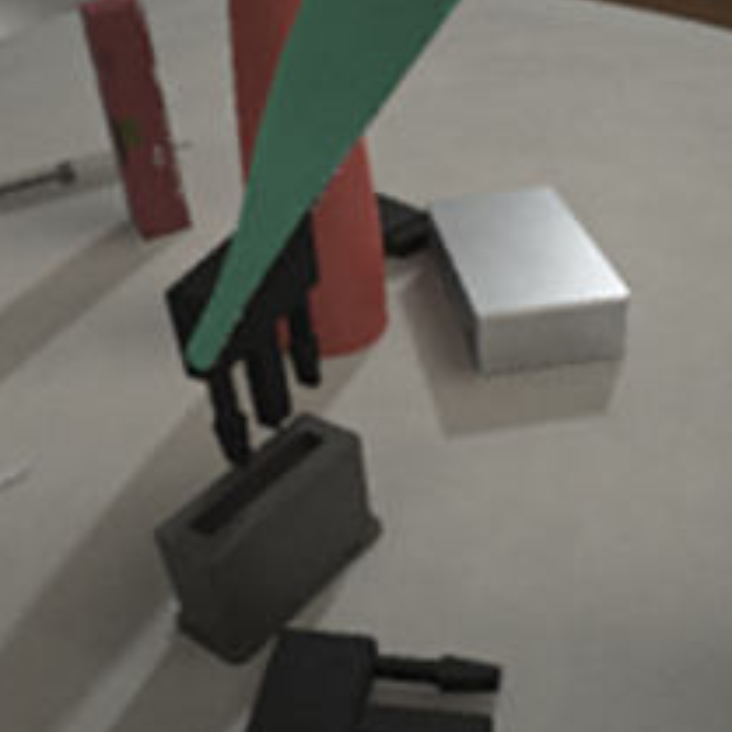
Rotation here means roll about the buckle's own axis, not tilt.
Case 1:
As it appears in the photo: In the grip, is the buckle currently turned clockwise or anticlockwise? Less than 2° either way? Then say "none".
Clockwise

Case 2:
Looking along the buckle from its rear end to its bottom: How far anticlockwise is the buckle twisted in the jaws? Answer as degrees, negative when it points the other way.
-10.7
